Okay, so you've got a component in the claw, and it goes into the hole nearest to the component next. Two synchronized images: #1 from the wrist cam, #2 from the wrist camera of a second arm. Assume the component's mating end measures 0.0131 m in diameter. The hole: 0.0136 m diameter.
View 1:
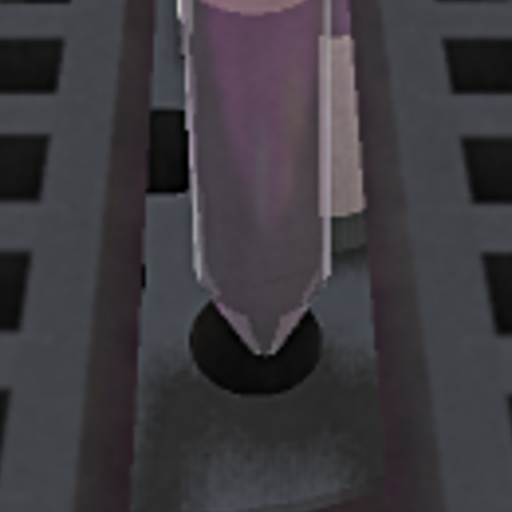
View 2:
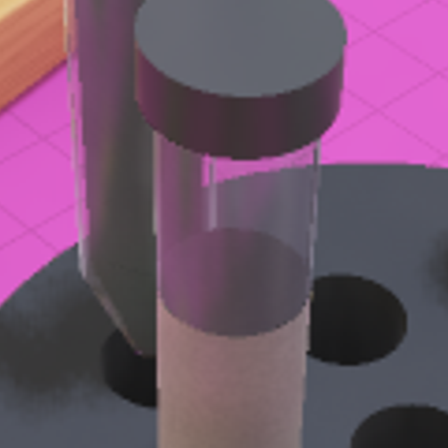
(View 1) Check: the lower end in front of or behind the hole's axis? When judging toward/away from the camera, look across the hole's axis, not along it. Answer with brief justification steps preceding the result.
View 1: lower end at (264, 342), hole at (255, 340)
View 2: lower end at (149, 345), hole at (165, 360)
Let g be the gap along the axis, d the offset away from view 1's camera, and s the offset to the right in view 1
s ≈ 0.8 mm
In view 1 it looks -0.2 mm out along the axis: 0.64 g + 0.77 d = -0.2
In view 2 it looks 1.5 mm out along the axis: 0.68 g - 0.56 d - 0.47 s = 1.5
Solving: g = 1.5 mm, d = -1.5 mm
So: In front

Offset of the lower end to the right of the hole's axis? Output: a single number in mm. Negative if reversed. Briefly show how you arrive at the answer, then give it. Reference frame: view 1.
Lower end at (264, 342), hole at (255, 340)
Gap along the axis ≈ 1.6 mm
Pushed straight in, it lands at (264, 352)
Its miss has a component of 8.1 px to the right
Scale that way ≈ 9.87 px/mm
Offset = 8.1 / 9.87 = 0.8 mm
So: 0.8
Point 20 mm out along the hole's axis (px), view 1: (254, 198)
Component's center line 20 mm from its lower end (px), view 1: (260, 202)
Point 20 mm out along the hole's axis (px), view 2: (163, 216)
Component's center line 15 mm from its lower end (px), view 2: (146, 236)
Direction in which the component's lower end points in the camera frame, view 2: [-0.07, 0.67, 0.74]
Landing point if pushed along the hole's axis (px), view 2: (149, 356)

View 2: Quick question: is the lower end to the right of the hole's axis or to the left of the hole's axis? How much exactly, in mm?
1.6 mm left

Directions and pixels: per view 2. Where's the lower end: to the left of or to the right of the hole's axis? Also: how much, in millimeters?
1.6 mm left
